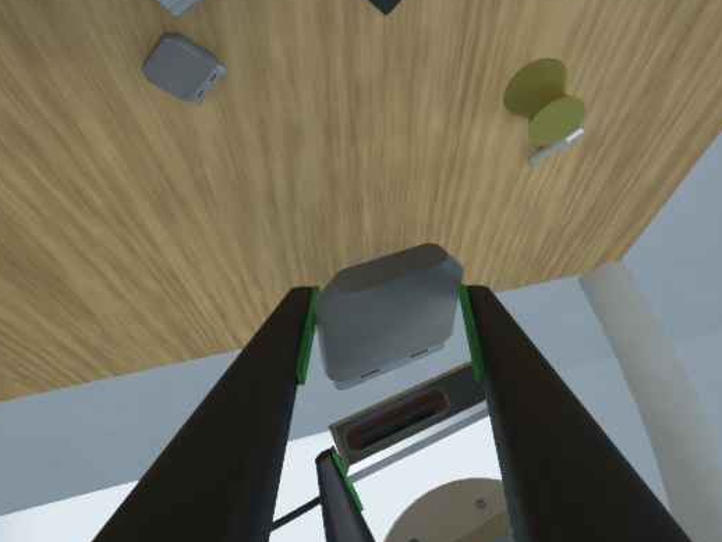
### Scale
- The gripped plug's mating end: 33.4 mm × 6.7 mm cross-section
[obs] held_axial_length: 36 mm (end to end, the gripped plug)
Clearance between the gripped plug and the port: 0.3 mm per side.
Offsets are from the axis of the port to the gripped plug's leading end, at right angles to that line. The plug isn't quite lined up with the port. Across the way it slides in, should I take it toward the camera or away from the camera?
toward
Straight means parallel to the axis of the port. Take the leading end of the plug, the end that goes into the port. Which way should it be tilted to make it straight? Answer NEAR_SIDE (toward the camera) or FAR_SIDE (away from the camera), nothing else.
FAR_SIDE
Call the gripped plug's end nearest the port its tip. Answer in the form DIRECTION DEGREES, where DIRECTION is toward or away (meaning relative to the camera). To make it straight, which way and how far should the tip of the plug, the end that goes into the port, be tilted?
away 12
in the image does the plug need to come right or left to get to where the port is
right
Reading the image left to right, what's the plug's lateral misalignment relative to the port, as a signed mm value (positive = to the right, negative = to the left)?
-2 mm
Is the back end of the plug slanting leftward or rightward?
It slants rightward.
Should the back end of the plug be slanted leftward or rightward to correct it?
It should be slanted leftward.
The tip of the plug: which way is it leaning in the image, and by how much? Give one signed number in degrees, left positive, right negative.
2°
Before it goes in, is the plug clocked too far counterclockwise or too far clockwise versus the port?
counterclockwise
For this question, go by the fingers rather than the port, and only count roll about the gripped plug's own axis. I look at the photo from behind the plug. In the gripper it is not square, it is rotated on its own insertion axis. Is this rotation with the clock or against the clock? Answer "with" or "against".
against
